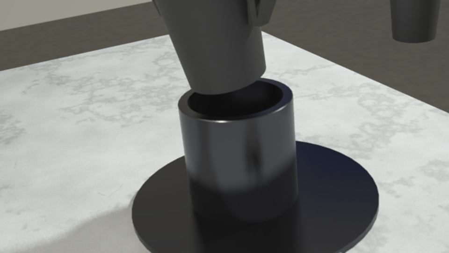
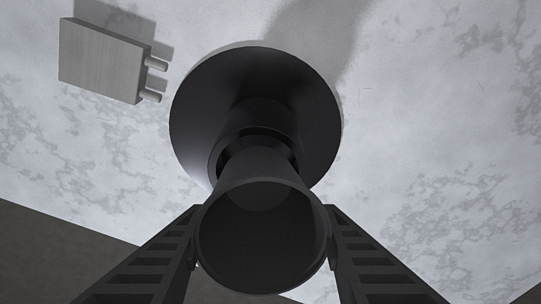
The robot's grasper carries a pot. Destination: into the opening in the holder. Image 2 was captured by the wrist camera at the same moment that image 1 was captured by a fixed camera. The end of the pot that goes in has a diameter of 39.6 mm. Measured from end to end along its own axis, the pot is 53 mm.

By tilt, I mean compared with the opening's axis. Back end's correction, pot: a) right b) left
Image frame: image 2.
b

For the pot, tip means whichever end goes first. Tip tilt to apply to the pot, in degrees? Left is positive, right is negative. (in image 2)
-4°

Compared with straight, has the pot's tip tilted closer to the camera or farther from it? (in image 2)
Farther from the camera.

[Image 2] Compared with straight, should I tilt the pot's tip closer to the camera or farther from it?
Closer to the camera.

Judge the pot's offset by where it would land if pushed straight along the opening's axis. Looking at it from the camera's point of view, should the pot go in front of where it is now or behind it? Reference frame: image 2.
behind

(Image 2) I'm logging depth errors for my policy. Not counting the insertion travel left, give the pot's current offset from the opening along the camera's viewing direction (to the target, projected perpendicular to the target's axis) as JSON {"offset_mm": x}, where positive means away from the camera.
{"offset_mm": -3.0}

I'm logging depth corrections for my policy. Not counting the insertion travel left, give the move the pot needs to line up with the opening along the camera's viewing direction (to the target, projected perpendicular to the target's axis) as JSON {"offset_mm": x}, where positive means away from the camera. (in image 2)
{"offset_mm": 3.0}
